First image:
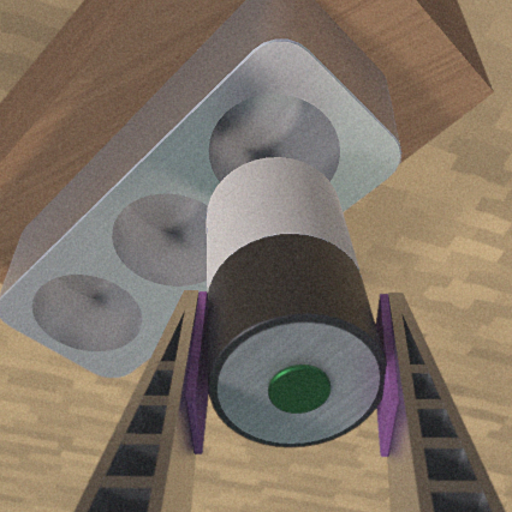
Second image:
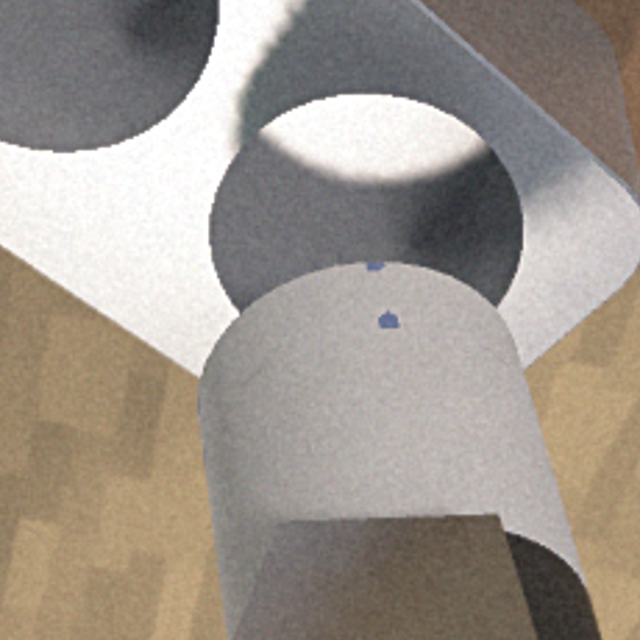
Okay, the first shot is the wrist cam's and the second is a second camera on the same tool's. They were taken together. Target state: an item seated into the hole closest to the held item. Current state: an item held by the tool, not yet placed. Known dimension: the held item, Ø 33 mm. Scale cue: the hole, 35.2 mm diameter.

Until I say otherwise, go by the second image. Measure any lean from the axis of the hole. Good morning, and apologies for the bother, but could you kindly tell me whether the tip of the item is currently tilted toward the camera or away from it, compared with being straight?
Toward
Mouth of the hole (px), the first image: (274, 154)
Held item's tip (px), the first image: (274, 219)
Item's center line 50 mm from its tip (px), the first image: (293, 348)
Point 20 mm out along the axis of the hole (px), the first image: (274, 199)
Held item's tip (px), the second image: (359, 392)
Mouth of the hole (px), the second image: (366, 241)
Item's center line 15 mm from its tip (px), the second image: (381, 498)
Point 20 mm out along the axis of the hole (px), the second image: (368, 352)
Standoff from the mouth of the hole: 0.0267 m
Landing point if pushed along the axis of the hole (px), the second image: (357, 240)
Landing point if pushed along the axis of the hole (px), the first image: (274, 157)
